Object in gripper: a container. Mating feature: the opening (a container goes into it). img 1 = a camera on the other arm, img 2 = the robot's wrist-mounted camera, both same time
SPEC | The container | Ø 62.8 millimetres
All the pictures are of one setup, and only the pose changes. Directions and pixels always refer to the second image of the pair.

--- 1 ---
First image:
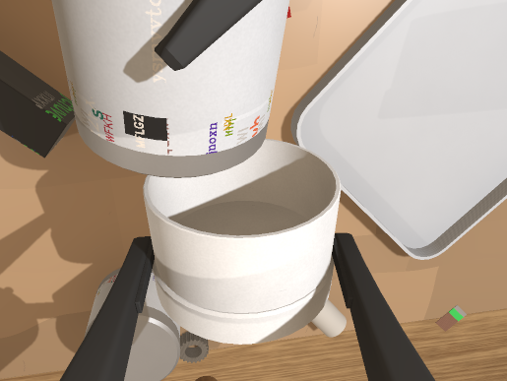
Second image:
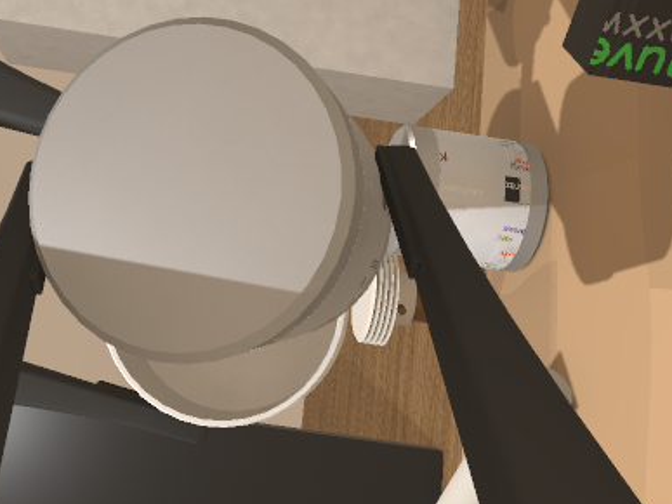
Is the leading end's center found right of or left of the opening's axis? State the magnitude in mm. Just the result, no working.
14 mm right
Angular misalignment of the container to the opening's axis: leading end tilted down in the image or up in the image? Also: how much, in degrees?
4° up
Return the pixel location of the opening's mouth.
(221, 294)
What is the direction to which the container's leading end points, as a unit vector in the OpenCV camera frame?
[0.29, 0.18, 0.94]
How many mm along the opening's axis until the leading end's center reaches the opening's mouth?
17 mm

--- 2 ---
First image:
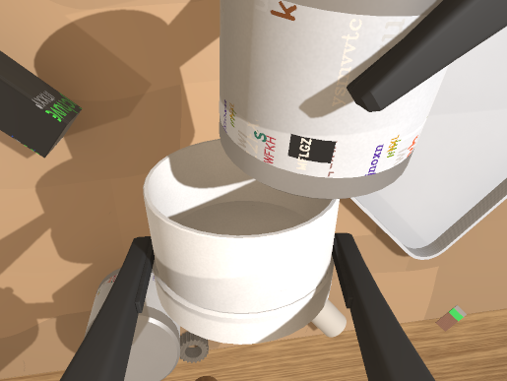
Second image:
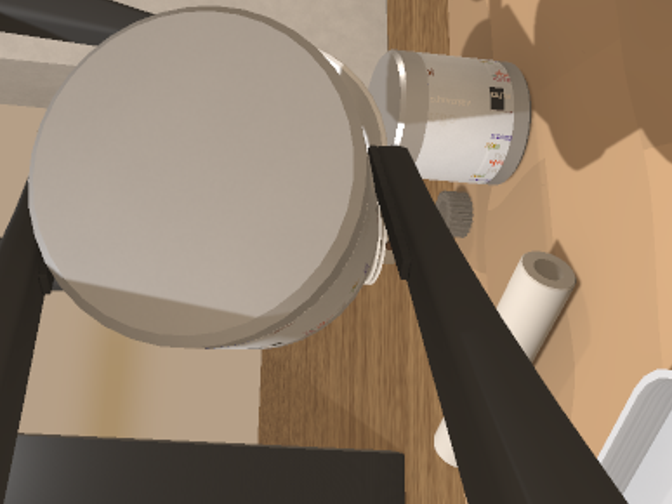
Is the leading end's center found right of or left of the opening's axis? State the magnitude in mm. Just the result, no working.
3 mm left
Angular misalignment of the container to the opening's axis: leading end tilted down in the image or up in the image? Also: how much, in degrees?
2° up
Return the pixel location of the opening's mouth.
(265, 147)
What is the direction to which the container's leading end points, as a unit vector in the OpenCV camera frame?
[0.21, 0.27, 0.94]
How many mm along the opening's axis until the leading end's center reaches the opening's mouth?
14 mm

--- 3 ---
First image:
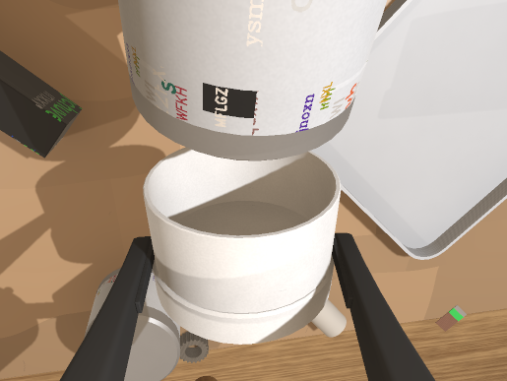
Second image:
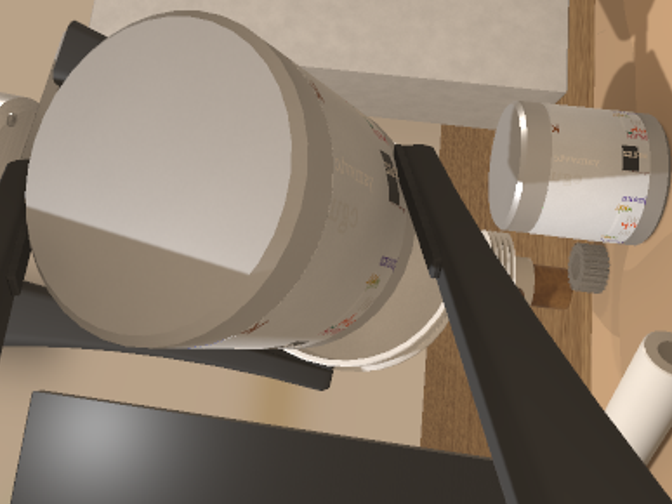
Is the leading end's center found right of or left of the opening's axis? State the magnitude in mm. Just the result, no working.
7 mm left
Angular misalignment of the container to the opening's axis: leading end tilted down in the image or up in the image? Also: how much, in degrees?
1° up
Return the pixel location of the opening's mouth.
(339, 243)
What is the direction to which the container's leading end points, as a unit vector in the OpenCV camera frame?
[0.49, 0.24, 0.84]
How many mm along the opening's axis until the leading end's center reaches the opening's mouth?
33 mm
